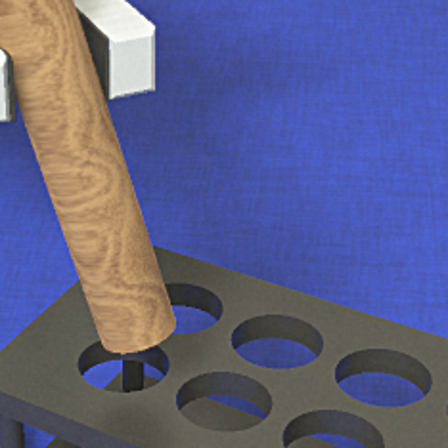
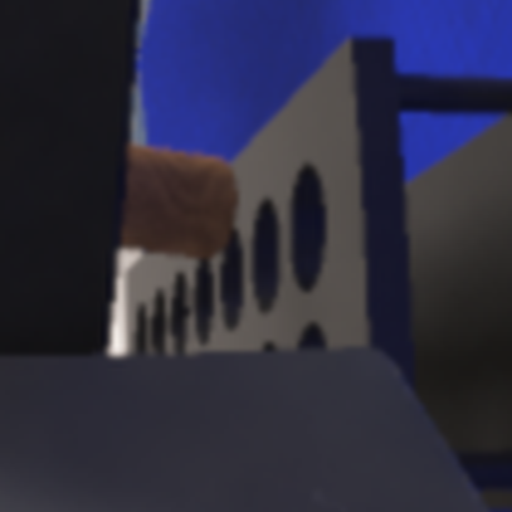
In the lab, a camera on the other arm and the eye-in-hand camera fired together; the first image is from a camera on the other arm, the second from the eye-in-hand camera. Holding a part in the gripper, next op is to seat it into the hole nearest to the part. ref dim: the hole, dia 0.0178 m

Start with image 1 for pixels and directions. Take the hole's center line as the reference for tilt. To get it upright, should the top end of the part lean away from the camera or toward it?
toward

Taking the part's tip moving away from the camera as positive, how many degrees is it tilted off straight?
-8°

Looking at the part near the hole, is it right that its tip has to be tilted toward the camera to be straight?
No

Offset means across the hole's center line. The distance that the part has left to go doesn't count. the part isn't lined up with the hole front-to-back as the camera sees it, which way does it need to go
back, away from the camera

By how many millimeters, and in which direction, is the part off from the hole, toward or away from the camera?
6.0 mm toward the camera

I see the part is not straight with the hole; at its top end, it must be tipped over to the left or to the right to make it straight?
It must be tipped to the right.

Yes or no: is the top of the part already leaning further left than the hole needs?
yes

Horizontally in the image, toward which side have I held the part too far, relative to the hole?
The right.

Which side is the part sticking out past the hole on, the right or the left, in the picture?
right
